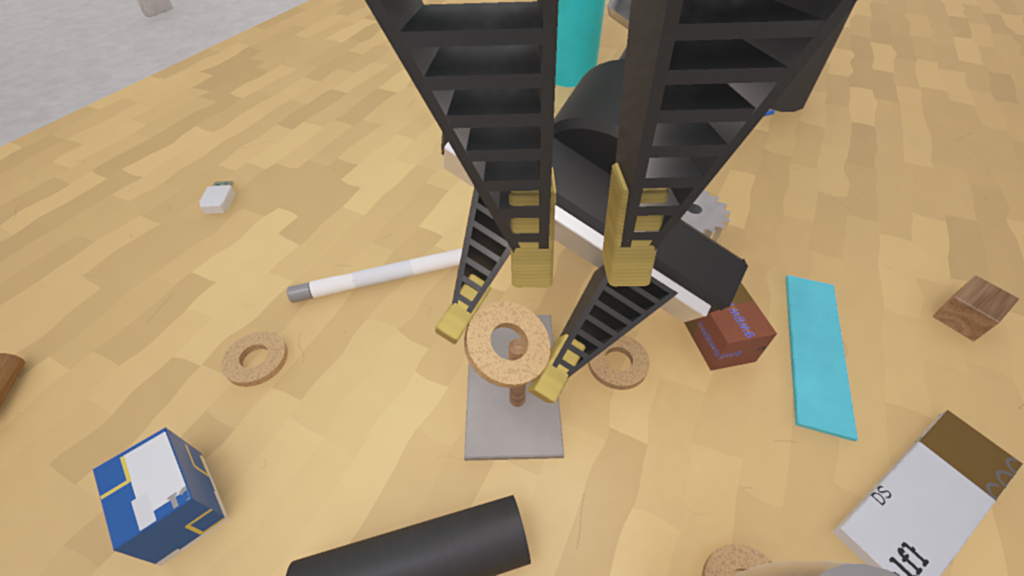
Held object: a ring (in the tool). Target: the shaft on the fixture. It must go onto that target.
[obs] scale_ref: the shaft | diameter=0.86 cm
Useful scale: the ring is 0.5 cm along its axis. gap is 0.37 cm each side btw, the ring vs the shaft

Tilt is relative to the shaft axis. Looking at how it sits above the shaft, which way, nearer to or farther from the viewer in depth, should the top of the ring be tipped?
Away from the viewer

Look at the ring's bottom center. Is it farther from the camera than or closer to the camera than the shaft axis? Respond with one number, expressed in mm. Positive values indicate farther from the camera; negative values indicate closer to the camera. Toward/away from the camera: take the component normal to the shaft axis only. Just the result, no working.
-11.7

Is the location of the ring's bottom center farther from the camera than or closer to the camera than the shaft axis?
closer

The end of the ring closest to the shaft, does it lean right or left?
It leans left.

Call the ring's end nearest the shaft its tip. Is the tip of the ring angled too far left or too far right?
Too far left

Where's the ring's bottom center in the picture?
[505, 345]

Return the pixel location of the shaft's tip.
[517, 343]

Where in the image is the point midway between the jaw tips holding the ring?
[493, 366]

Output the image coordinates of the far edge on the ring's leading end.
[508, 307]

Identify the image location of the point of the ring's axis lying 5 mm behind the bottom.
[509, 341]

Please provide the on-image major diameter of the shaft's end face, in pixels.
10 px

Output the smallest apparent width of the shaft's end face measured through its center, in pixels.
9 px

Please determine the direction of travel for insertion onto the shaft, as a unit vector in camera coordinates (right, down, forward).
[0.00, 0.65, 0.76]

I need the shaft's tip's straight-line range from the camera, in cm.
21.1 cm

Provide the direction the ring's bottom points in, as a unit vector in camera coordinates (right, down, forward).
[-0.32, 0.46, 0.83]

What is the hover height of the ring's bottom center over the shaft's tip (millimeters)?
16.6 mm

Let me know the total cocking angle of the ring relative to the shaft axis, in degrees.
22 degrees
